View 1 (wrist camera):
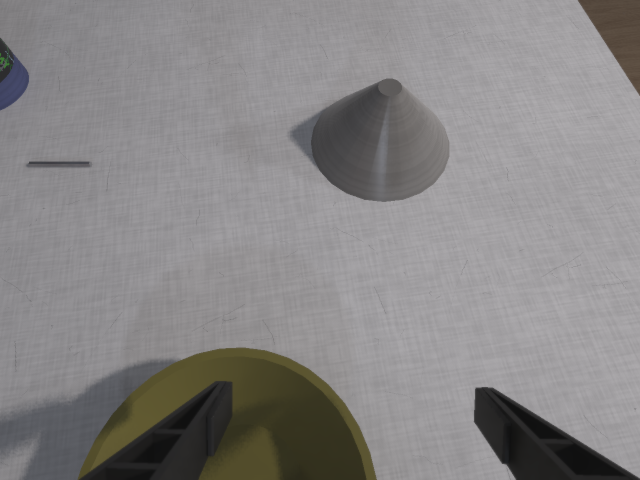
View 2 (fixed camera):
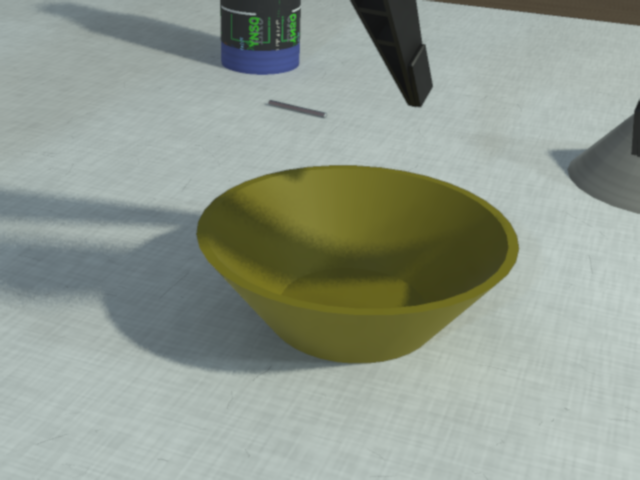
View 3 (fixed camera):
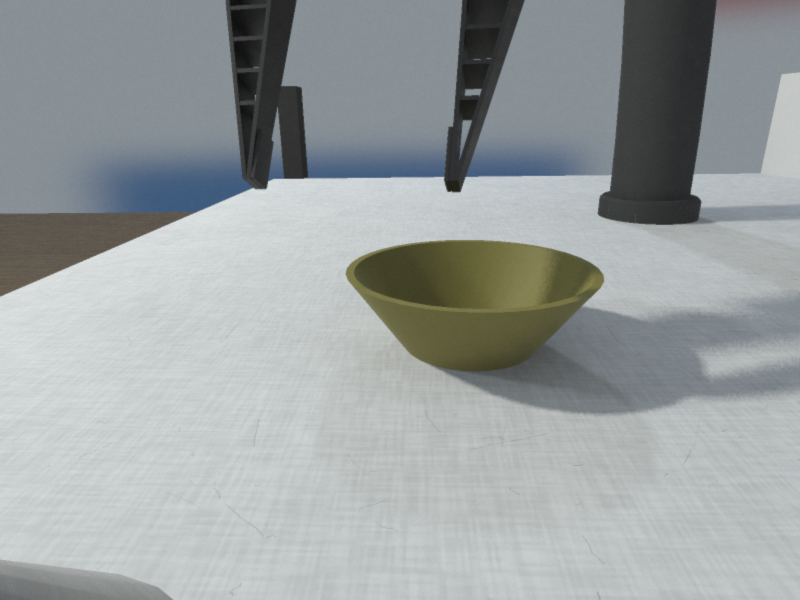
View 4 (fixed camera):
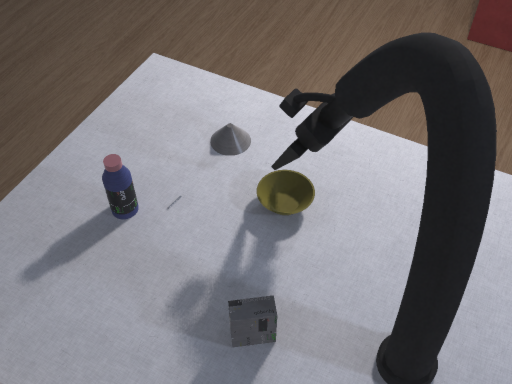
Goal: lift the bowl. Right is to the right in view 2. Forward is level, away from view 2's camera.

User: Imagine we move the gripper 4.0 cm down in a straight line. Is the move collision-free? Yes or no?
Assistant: Yes
